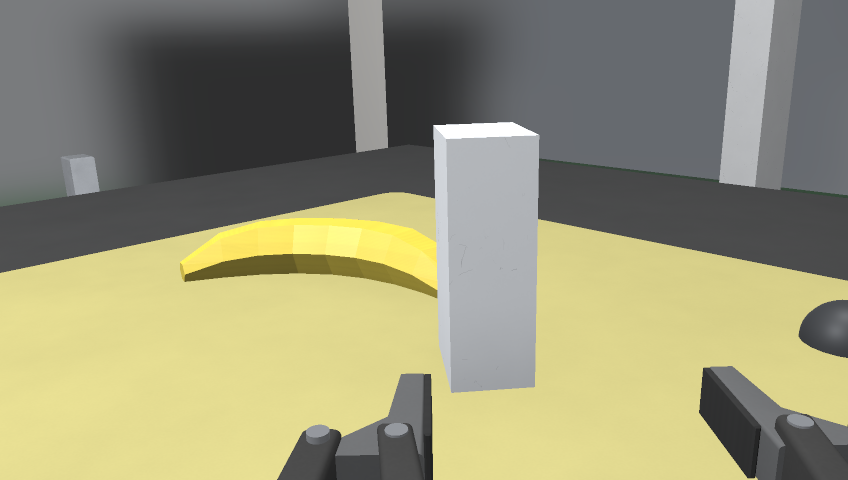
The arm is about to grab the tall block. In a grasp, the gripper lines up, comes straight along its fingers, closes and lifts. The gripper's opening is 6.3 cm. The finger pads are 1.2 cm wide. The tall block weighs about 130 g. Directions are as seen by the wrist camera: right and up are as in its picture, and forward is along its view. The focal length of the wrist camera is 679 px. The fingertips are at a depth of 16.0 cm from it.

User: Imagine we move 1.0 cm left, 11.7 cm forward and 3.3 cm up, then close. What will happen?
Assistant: It's held firmly, and lifts cleanly.

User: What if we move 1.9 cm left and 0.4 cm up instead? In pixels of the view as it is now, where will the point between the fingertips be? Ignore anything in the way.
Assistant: (486, 376)

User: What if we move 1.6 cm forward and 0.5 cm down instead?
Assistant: (552, 396)

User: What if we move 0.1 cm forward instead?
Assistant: (565, 392)

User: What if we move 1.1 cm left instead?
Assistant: (516, 393)

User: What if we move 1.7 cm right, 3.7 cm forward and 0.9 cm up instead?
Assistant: (596, 334)

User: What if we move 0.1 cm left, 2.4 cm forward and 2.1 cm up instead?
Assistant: (541, 296)
